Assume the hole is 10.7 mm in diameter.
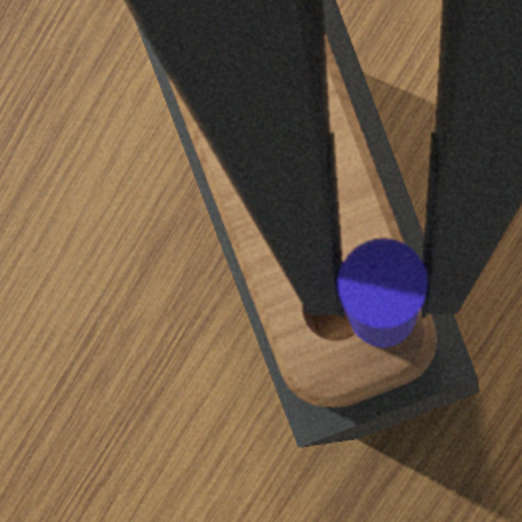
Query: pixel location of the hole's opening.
x=335, y=306
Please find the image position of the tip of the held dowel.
x=382, y=313
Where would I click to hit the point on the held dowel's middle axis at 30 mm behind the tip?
x=382, y=291
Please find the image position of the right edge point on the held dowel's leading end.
x=416, y=313
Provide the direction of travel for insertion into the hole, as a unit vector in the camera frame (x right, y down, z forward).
[0.10, -0.08, 0.99]
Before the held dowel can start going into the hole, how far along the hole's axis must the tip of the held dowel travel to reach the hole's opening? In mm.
Can't tell exactly from nearly end-on: about 0 to 13 mm. A look from the side would help.
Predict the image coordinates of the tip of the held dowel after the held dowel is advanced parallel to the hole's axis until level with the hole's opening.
x=383, y=313
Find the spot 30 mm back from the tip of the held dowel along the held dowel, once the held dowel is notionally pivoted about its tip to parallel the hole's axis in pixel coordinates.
x=359, y=288
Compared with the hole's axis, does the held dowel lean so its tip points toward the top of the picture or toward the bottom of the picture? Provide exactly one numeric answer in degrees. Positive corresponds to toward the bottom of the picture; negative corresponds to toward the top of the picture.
-1
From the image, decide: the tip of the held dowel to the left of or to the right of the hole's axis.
Right
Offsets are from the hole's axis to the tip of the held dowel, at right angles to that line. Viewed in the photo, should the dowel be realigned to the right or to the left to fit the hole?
Left
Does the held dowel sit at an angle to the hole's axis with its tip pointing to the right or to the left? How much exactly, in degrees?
Left, 6 degrees
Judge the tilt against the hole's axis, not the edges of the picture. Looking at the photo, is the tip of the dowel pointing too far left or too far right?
It's pointing too far left.
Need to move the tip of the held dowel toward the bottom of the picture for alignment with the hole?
No
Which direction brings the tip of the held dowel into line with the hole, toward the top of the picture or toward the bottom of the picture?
Up
